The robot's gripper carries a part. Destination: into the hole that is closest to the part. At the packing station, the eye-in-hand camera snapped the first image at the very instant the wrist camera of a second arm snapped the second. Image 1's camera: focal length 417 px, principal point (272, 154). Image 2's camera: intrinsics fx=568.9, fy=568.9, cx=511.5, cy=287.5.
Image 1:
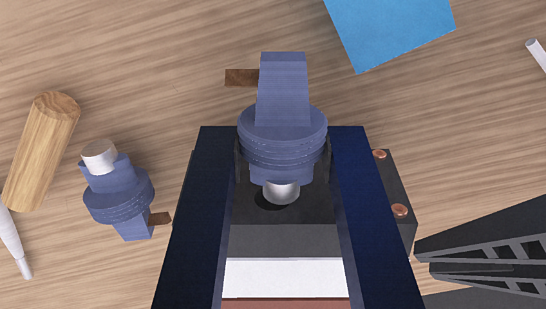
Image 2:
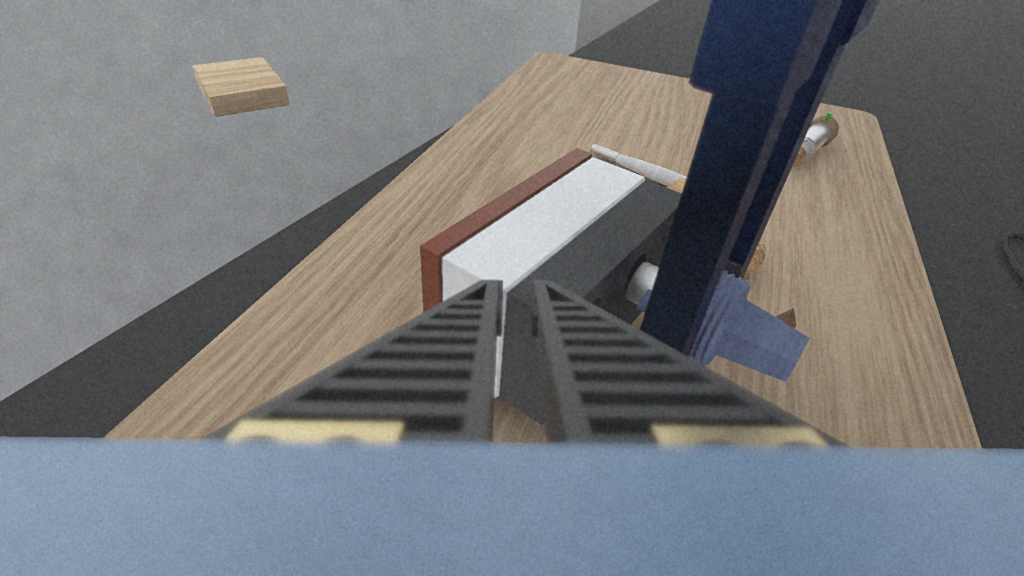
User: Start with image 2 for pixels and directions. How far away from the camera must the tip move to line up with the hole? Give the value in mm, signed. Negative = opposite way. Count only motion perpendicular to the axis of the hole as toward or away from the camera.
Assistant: 2

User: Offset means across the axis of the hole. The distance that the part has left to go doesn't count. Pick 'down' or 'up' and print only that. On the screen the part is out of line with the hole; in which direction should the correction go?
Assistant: up

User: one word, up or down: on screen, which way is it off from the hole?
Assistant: down

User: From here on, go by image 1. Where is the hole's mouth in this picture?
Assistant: (273, 197)

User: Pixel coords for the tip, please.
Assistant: (281, 192)

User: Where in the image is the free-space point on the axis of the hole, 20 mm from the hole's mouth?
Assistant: (272, 152)

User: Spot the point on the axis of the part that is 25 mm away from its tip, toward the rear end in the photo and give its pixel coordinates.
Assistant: (282, 134)

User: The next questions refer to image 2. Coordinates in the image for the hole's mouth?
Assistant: (636, 272)

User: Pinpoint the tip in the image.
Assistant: (636, 280)

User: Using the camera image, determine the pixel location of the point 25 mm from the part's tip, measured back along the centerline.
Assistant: (709, 316)

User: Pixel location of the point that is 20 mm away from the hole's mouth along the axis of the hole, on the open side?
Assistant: (693, 299)

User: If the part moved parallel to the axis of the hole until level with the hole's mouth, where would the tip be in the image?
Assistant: (631, 278)

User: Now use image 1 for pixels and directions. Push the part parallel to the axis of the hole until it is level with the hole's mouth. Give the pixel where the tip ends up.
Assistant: (281, 196)
